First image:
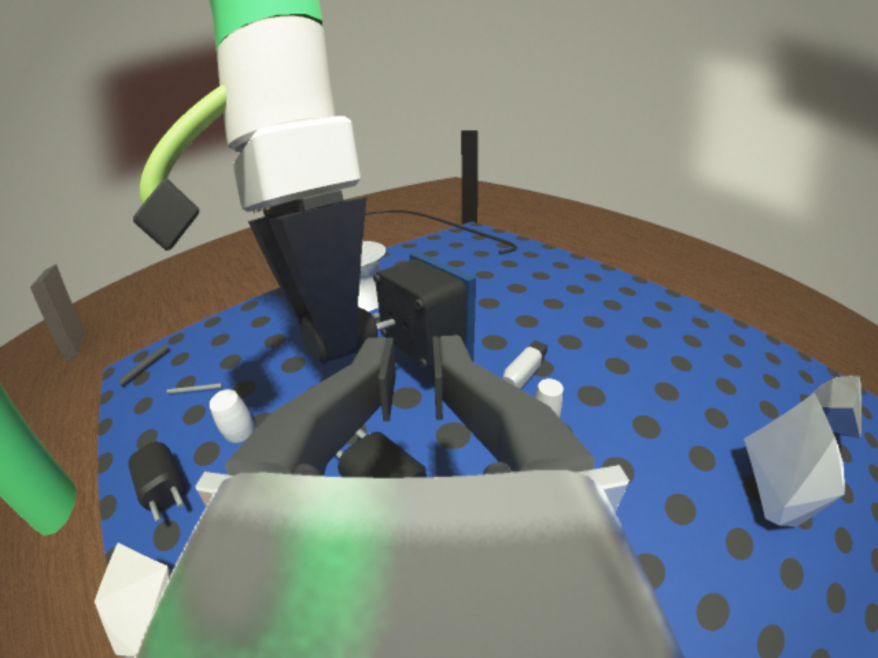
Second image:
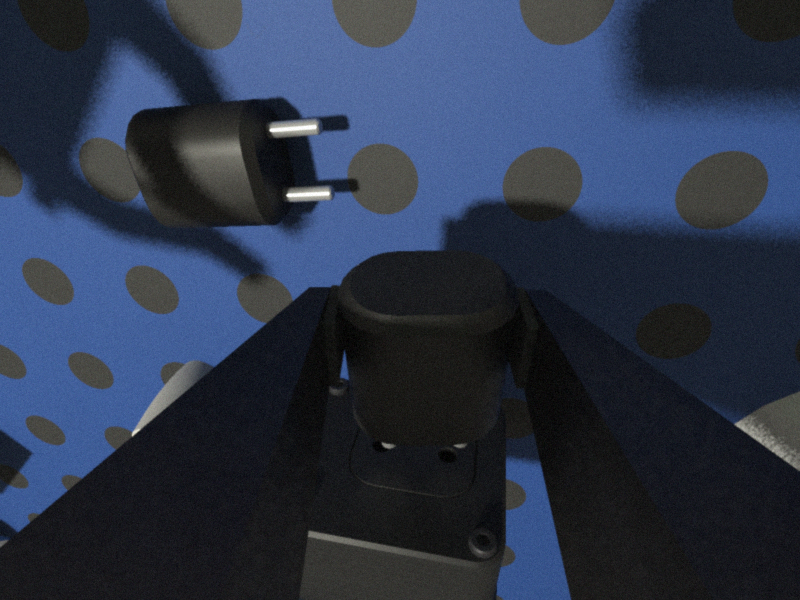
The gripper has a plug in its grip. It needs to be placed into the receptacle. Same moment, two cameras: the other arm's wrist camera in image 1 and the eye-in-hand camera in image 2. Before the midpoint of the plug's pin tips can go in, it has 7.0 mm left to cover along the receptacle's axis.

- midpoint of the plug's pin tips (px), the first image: (385, 318)
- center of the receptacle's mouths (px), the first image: (397, 320)
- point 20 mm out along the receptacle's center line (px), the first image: (372, 331)
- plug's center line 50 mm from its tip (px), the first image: (318, 339)
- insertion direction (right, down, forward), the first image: [0.76, -0.38, 0.53]
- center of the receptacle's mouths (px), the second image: (414, 449)
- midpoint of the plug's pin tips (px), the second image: (424, 442)
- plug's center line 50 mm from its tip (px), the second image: (427, 302)
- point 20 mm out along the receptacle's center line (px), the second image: (416, 398)
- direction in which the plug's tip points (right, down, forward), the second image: [0.02, 0.76, 0.65]
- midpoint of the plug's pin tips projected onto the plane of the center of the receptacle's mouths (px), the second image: (423, 459)
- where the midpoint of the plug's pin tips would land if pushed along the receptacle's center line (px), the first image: (394, 315)
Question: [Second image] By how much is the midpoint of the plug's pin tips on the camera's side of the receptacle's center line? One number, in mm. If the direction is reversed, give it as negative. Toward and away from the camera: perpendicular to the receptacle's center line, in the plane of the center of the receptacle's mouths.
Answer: +3.1
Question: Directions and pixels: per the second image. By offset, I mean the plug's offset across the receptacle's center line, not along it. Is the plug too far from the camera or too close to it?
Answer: Too close to the camera, by 3.1 mm.
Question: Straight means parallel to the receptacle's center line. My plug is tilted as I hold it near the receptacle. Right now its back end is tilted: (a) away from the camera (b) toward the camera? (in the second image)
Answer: b
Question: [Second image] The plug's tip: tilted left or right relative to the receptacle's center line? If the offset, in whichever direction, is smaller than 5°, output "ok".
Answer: ok
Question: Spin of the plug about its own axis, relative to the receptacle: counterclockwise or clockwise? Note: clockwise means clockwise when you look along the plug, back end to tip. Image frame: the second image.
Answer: counterclockwise
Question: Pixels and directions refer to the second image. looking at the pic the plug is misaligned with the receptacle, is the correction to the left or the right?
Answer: to the left
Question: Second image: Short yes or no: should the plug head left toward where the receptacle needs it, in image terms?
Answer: Yes
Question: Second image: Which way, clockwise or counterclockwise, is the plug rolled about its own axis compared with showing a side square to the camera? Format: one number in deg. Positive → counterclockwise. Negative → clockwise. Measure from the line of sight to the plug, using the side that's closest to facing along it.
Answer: +3
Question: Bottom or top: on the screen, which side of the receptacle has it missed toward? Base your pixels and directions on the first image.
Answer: top
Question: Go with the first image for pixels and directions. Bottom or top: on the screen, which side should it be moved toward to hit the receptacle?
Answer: bottom
